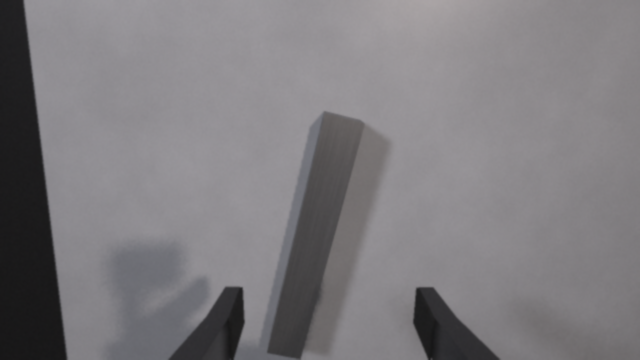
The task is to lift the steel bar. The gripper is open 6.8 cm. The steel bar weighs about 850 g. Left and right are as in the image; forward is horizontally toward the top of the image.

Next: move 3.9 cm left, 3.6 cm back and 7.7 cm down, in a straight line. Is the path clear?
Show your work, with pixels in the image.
Path of the gripper's tip: (329, 305) to (262, 283)
Height above the table: 11.6 cm to 3.9 cm
Nothing is in the way.
Answer: Yes.

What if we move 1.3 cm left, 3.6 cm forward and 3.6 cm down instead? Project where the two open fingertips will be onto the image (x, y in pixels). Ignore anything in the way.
(227, 192) and (371, 192)

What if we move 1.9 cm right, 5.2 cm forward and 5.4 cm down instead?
(297, 151) and (429, 152)

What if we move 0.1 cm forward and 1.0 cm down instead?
(248, 288) and (408, 288)

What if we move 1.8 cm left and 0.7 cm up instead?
(194, 315) and (373, 315)

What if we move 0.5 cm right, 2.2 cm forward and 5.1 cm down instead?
(269, 209) and (399, 210)

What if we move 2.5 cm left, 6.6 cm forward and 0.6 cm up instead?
(155, 143) and (358, 144)
